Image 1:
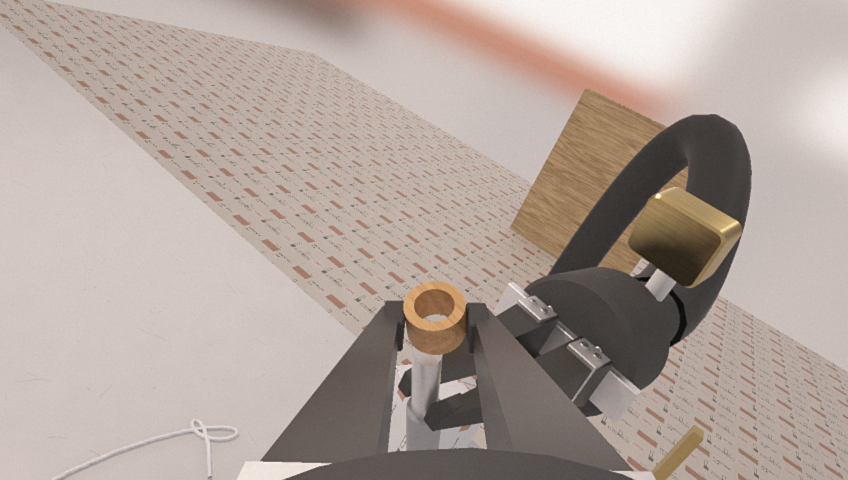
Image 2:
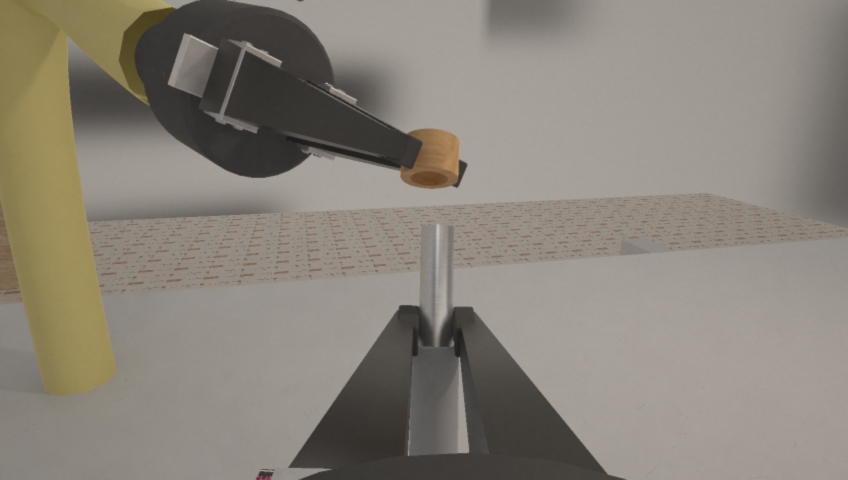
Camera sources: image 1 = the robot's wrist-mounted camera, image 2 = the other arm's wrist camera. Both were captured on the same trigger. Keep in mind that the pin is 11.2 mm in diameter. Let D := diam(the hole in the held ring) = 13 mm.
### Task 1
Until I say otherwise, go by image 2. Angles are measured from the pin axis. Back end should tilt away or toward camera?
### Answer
toward

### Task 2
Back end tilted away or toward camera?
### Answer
away

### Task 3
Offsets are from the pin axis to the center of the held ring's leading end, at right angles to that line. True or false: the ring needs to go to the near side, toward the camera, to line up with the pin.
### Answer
False

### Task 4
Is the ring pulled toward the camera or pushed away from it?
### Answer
pulled

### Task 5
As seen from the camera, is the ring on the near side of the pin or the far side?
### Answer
near

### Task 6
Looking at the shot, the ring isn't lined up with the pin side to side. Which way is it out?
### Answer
Left

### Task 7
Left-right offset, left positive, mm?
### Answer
3.3 mm
